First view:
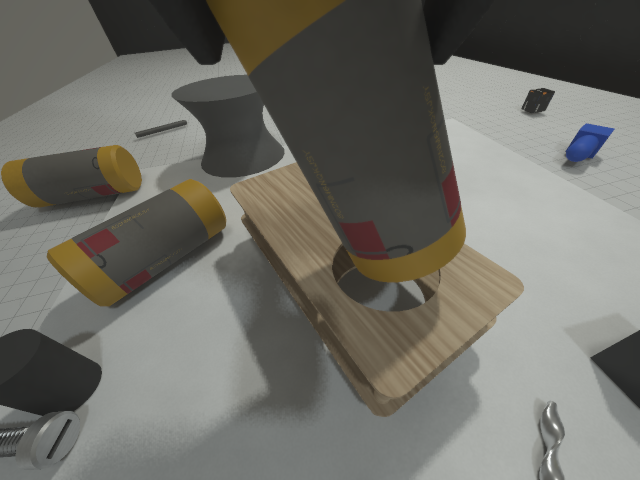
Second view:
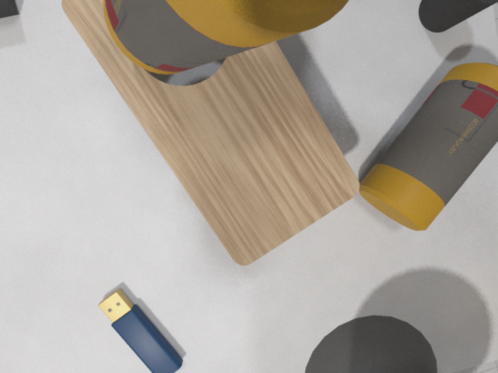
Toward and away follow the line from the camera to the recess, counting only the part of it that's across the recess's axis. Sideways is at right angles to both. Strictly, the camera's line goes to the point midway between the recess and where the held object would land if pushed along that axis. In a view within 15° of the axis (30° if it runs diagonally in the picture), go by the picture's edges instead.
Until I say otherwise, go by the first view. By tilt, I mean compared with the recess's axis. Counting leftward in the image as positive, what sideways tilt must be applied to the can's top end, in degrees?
-25°

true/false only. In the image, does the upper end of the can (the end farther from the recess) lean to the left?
true

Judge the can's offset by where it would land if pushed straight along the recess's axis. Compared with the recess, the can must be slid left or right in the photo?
Left

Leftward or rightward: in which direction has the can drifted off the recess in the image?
Rightward
